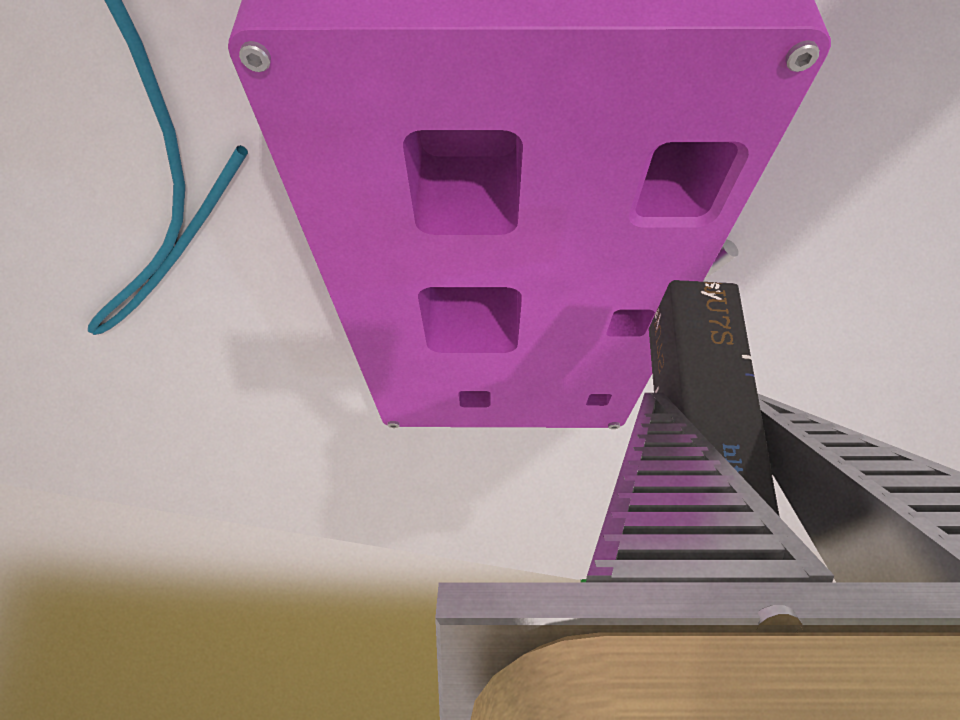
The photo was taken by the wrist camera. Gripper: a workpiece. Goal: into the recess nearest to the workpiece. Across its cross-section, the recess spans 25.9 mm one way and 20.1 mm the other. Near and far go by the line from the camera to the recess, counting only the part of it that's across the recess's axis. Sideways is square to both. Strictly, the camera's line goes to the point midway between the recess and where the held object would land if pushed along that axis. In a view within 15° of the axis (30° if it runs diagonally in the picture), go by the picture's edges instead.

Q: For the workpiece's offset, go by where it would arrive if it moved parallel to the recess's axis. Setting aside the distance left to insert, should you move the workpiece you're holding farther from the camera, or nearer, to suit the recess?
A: Nearer
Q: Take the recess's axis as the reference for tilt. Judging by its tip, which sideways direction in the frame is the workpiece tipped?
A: Right
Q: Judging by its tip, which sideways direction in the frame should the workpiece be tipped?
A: Left
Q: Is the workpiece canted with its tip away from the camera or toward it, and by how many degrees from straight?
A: Tip away from the camera, 2.7°
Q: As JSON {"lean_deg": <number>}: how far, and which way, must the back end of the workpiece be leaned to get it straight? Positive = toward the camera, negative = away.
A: {"lean_deg": -2.7}
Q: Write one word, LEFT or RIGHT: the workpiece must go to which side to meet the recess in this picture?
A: RIGHT
